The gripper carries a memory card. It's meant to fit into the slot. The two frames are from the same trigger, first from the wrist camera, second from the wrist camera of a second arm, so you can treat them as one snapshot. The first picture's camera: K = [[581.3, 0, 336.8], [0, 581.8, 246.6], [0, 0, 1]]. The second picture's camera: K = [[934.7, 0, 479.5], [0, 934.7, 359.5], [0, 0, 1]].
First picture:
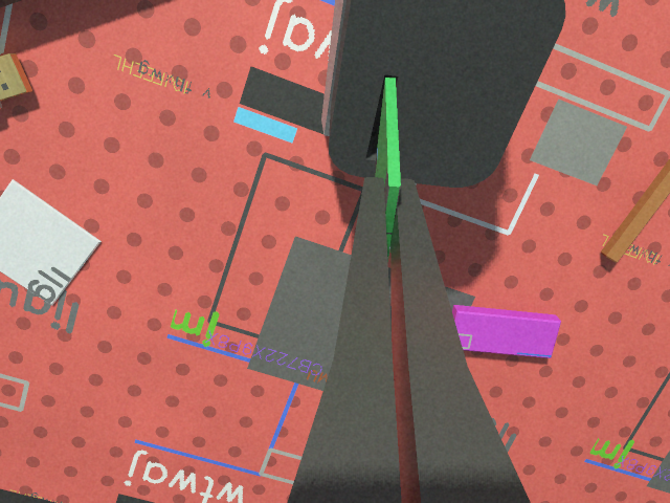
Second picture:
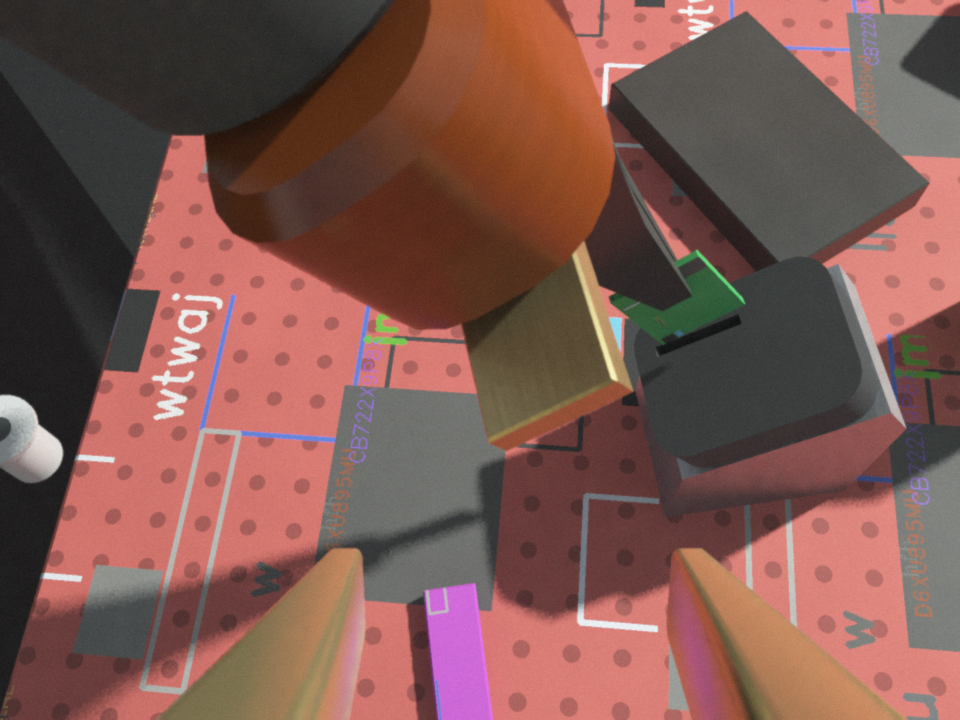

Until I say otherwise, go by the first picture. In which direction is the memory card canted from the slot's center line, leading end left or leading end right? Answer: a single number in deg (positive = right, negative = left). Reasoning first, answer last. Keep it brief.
Leading end at (384, 124)
30 mm back along its center line: (387, 224)
If it were straight, that would be at (388, 227)
The difference has a component of 0.8 px left
At about 5.34 px/mm, that's 0.8 / 5.34 = 0.1 mm
Its tail end leans asin(0.1 / 30) = 0° that way
Answer: 0
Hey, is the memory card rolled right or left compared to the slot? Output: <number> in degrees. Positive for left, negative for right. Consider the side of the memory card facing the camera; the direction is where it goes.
5
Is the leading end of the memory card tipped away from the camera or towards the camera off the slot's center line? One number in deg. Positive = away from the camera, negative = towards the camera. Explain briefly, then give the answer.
Leading end at (384, 124)
30 mm back along its center line: (387, 224)
If it were straight, that would be at (388, 227)
The difference has a component of 2.4 px towards the camera
At about 3.49 px/mm, that's 2.4 / 3.49 = 0.7 mm
Its tail end leans asin(0.7 / 30) = 1° that way, so its leading end points away from the camera
Answer: 1
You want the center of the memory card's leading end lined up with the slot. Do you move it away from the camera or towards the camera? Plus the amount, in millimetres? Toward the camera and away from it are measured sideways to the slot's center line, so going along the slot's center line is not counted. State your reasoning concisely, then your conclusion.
The first picture: leading end at (384, 124), slot at (380, 120)
The second picture: leading end at (702, 322), slot at (697, 335)
Let g be the gap along the axis, d the offset away from the first picture's camera, and s the offset to the right in the first picture
s ≈ 0.8 mm
In the first picture it looks 0.8 mm out along the axis: 0.63 g + 0.78 d = 0.8
In the second picture it looks -3.7 mm across the axis (down is positive): 0.94 d + 0.35 s = -3.7
Solving: g = 6.5 mm, d = -4.2 mm
Answer: away, 4.2 mm
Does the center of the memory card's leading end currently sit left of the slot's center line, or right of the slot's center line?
right
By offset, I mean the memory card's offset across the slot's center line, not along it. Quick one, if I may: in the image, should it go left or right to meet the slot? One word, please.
left
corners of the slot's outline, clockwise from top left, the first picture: (384, 74), (398, 76), (377, 160), (365, 159)
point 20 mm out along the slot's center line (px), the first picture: (382, 181)
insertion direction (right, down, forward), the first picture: [0.03, -0.78, 0.63]
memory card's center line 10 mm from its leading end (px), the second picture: (687, 308)
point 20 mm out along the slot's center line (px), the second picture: (666, 311)
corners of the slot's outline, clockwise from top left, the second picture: (654, 347), (738, 313), (741, 323), (657, 357)
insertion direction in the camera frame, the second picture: [0.57, 0.29, 0.77]
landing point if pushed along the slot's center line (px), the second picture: (711, 329)
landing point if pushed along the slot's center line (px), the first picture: (383, 105)
